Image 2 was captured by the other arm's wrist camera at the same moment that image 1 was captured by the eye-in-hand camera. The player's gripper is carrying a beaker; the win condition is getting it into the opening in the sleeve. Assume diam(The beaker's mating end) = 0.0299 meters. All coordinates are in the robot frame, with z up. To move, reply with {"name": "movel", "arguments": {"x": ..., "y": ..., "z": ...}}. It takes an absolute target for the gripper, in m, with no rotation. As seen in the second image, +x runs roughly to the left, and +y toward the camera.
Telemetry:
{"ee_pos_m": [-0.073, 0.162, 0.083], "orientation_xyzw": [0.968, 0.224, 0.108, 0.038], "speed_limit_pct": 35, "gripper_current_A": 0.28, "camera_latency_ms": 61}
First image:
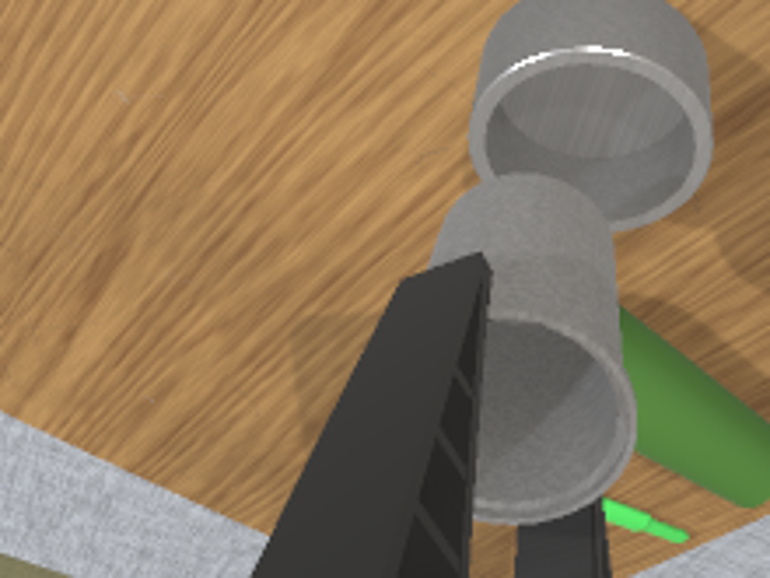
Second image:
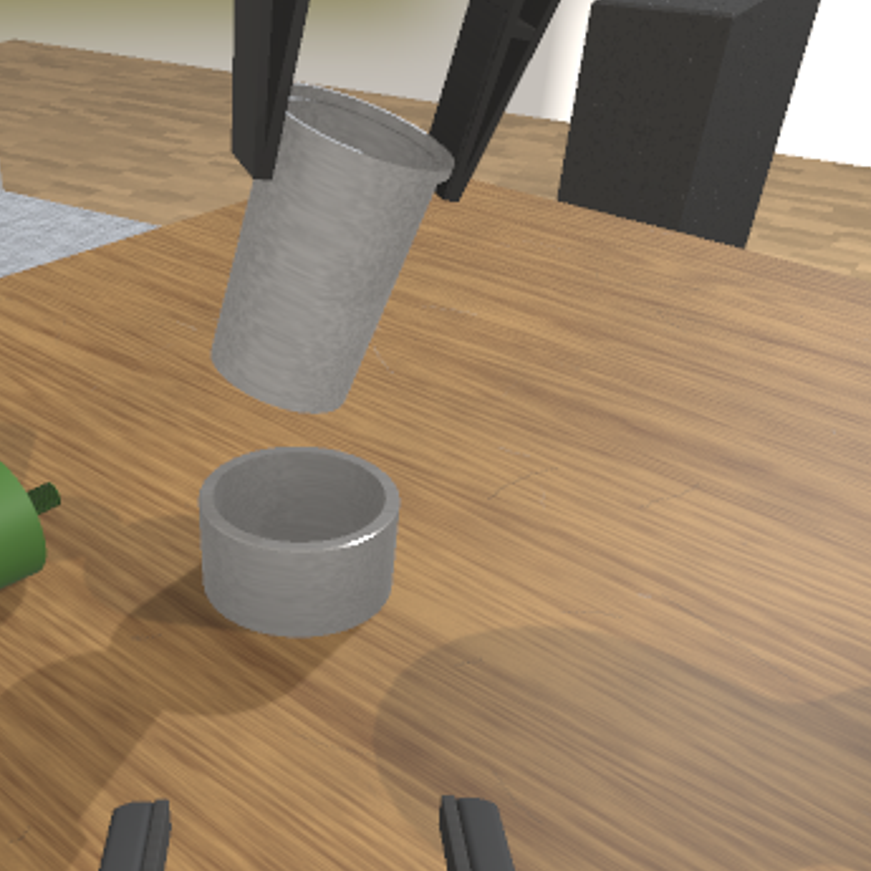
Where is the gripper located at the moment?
[-0.073, 0.162, 0.083]

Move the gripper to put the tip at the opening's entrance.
{"name": "movel", "arguments": {"x": -0.078, "y": 0.172, "z": 0.060}}

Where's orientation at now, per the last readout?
[0.968, 0.224, 0.108, 0.038]

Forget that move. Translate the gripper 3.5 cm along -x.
{"name": "movel", "arguments": {"x": -0.108, "y": 0.162, "z": 0.083}}
